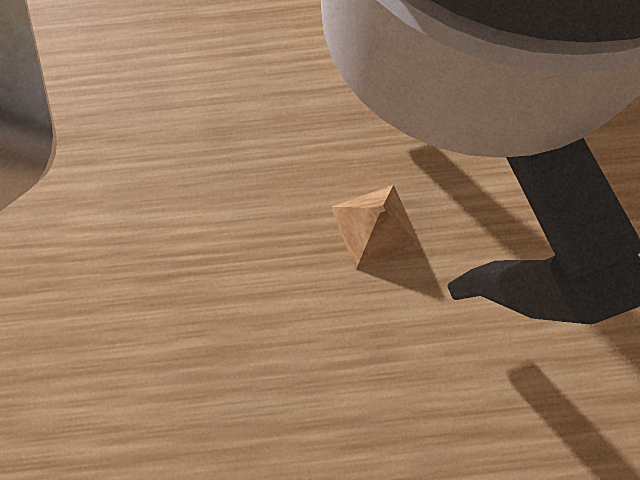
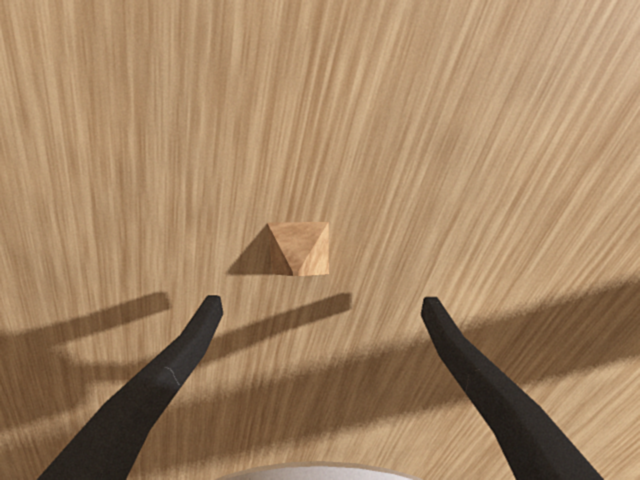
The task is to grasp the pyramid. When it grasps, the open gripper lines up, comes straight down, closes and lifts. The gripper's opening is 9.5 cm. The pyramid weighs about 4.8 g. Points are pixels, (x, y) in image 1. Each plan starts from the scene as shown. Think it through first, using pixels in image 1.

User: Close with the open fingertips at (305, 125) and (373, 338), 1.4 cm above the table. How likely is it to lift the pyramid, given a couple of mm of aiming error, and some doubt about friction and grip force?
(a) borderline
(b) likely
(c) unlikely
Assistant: Way in: clear.
Between the pads: nothing. They close 0.4 cm to the side of it.
Answer: c

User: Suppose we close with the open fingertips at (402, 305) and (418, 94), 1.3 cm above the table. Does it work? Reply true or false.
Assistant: Way in: clear.
The fingers overlap it by 0.4 cm from their tips.
They meet a corner or a slope.
That's too steep for friction to hold.
Answer: false
